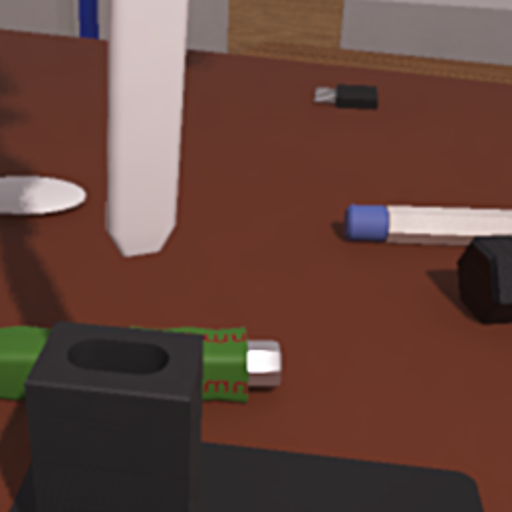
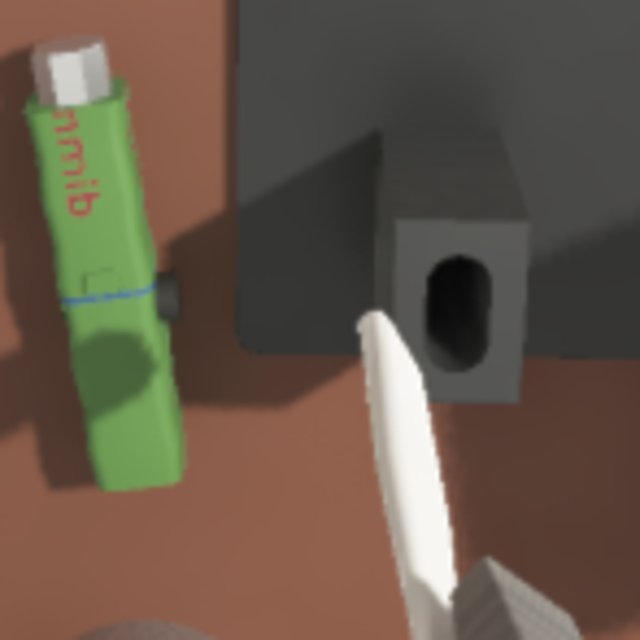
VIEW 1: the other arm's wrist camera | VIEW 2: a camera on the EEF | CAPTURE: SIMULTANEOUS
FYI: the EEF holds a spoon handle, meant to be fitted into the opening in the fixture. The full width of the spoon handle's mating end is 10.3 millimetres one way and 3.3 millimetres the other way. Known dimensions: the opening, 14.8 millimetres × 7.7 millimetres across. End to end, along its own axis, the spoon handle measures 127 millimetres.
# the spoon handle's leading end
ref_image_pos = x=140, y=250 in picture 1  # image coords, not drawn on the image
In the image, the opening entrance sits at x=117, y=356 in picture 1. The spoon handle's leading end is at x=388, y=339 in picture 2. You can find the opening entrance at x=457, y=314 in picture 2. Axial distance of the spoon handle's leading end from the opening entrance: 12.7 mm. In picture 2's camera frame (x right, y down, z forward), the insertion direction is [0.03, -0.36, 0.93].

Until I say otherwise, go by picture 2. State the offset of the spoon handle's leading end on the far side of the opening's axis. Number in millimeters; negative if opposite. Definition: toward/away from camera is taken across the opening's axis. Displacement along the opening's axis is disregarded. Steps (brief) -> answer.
Picture 2: leading end at x=388, y=339, opening at x=457, y=314
Picture 1: leading end at x=140, y=250, opening at x=117, y=356
Let g be the gap along the axis, d the offset away from picture 2's camera, and s the offset to the right in picture 2
s ≈ -8.3 mm
In picture 2 it looks 1.1 mm out along the axis: 0.37 g + 0.93 d + 0.04 s = 1.1
In picture 1 it looks 15.1 mm out along the axis: 0.82 g + 0.02 d - 0.58 s = 15.1
Solving: g = 12.6 mm, d = -3.5 mm
=> -3.5
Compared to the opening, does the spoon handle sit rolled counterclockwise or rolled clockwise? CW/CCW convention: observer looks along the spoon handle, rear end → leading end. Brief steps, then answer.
Across its leading end, its midline runs from x=380, y=344 to x=396, y=335
Matched to the opening, that would run from x=379, y=339 to x=397, y=339
So it's rolled about 31° counterclockwise
=> Counterclockwise
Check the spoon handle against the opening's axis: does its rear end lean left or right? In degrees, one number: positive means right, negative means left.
1
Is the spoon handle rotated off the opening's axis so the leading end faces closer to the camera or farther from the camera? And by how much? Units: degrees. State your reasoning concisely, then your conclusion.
Leading end at x=388, y=339
50 mm back along its center line: x=418, y=528
If it were straight, that would be at x=415, y=551
The difference has a component of 22.2 px closer to the camera
At about 10.02 px/mm, that's 22.2 / 10.02 = 2.2 mm
Its rear end leans asin(2.2 / 50) = 3° that way, so its leading end points farther from the camera
=> 3° farther
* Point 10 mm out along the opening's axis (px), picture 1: x=115, y=296
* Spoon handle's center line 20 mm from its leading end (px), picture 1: x=144, y=119
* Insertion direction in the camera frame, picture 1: [0.02, 0.90, 0.44]
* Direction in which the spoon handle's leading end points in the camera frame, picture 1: [-0.02, 0.89, 0.46]
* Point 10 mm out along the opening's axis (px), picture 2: x=464, y=347
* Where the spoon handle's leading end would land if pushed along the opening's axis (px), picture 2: x=383, y=298
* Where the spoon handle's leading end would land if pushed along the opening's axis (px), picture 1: x=141, y=324
